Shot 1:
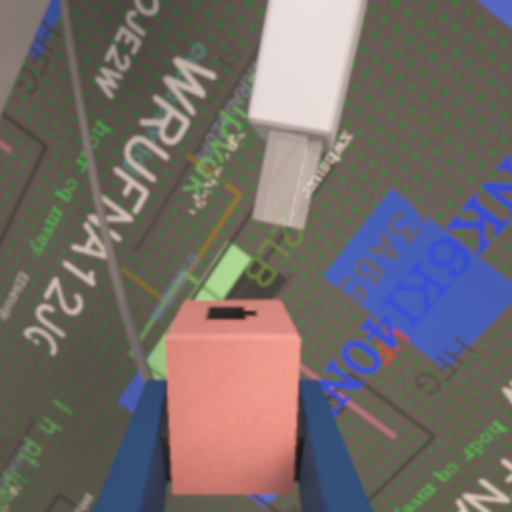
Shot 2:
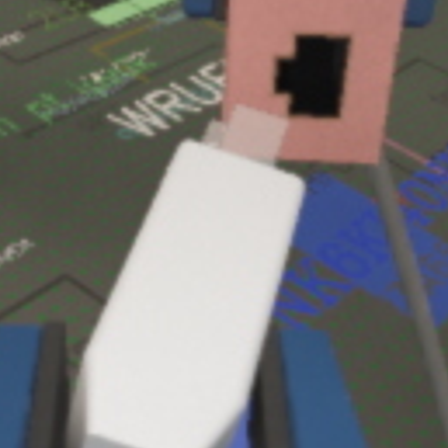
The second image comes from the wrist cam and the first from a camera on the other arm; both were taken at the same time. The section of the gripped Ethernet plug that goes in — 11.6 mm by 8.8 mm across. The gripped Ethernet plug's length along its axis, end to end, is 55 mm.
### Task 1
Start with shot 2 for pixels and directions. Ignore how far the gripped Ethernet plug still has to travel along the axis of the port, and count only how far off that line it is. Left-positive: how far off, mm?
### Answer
9 mm

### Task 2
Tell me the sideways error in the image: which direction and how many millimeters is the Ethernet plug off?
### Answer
Left, 9 mm

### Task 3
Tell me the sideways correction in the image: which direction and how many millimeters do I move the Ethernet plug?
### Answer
Right, 9 mm

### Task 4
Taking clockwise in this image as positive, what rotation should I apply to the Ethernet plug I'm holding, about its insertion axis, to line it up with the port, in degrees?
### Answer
-12.0°

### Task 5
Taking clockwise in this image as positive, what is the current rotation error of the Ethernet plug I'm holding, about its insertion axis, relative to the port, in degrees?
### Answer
+12.0°

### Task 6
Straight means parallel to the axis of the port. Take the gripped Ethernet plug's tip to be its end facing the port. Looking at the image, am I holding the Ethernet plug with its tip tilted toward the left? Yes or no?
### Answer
No

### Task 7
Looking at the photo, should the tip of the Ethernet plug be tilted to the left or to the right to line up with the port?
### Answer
To the left.
